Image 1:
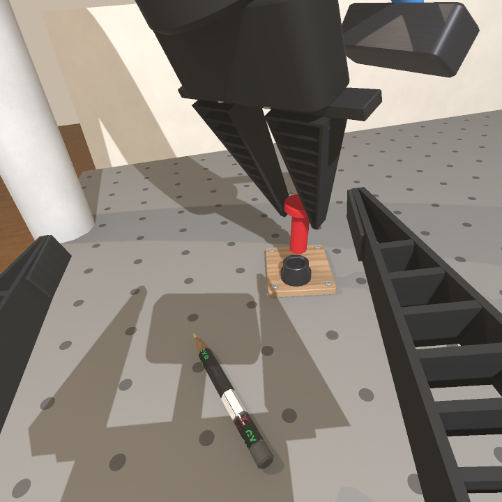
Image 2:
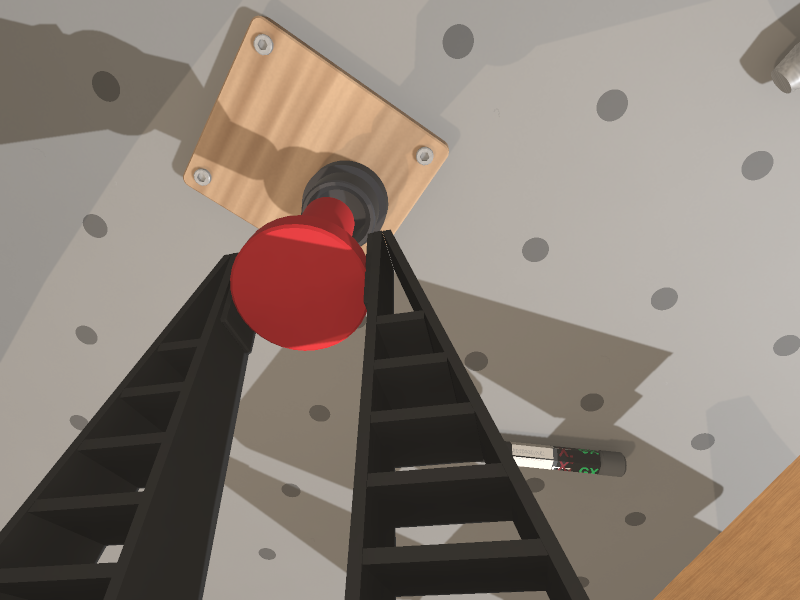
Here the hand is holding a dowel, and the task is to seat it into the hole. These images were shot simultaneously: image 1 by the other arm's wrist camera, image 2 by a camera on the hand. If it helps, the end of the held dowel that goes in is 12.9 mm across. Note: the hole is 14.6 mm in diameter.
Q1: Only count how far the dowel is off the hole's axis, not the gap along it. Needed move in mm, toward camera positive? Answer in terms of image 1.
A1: 1.7 mm
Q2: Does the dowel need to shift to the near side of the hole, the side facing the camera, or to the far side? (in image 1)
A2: near
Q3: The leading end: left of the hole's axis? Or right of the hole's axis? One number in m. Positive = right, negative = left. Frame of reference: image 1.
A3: +0.0017
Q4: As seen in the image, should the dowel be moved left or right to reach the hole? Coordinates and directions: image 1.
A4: Left
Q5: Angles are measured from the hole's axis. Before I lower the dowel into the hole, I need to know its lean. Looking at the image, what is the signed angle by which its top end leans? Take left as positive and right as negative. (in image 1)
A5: -4°
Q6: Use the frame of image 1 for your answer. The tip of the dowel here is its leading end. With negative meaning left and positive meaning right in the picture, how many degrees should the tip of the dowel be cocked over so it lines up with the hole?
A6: 4°
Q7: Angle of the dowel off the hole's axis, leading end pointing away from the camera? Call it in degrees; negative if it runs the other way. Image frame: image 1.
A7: +3
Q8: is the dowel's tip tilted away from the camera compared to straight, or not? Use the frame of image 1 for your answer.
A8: yes
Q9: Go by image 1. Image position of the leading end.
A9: (298, 249)
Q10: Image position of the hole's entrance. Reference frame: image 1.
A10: (295, 261)
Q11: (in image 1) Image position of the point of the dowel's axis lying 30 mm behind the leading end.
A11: (300, 216)
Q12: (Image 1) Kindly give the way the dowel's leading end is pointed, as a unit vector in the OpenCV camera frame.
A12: [0.02, 0.79, 0.61]
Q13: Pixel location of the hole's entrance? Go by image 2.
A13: (337, 217)
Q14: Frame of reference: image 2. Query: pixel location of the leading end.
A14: (328, 221)
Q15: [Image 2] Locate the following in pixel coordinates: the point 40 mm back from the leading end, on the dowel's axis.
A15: (301, 289)
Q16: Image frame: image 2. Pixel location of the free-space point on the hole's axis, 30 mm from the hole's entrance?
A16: (311, 261)
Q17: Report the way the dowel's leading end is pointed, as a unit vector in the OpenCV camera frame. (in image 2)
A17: [-0.01, -0.44, 0.90]
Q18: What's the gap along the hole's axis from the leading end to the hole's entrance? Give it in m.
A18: 0.0103 m
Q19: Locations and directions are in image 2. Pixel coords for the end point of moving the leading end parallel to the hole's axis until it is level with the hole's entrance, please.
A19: (336, 209)
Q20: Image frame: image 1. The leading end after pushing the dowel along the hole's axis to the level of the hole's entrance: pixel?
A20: (298, 260)
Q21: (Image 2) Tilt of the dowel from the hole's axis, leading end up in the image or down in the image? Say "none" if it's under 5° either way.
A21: none
